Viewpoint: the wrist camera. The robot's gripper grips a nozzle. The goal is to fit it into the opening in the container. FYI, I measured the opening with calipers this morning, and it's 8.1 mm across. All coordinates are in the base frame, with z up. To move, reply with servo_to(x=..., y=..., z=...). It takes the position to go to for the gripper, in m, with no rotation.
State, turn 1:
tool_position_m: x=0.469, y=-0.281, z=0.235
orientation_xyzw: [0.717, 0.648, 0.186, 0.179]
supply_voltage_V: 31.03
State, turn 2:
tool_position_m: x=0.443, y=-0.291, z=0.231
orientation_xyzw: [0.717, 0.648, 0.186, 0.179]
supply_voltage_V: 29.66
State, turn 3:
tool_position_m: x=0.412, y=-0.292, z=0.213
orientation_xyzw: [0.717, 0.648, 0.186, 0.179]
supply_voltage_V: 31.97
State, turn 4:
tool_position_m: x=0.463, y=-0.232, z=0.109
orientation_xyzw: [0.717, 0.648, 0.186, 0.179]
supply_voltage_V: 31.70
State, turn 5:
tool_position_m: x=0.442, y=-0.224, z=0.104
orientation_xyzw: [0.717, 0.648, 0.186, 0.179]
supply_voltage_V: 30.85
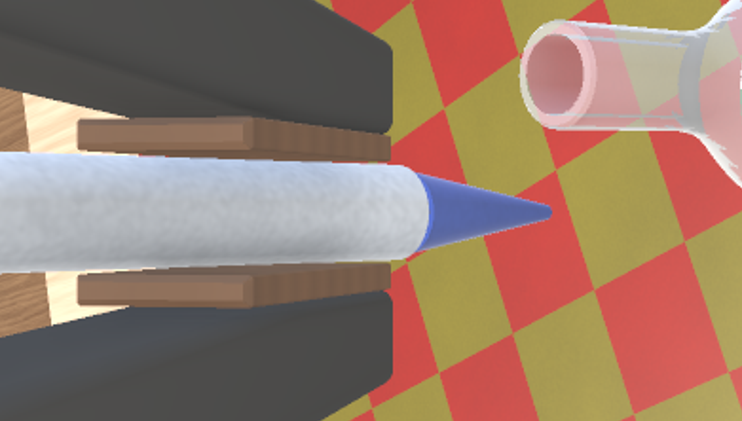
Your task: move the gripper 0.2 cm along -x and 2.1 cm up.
servo_to(x=0.440, y=-0.224, z=0.125)

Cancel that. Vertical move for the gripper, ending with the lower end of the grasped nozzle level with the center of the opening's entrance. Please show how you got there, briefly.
Now at x=0.442, y=-0.224, z=0.104
Move by x=0.000, y=0.000, z=-0.001
x: 0.442 + 0.000 = 0.442
y: -0.224 + 0.000 = -0.224
z: 0.104 - 0.001 = 0.103
=> servo_to(x=0.442, y=-0.224, z=0.103)

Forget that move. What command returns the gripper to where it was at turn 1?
servo_to(x=0.469, y=-0.281, z=0.235)
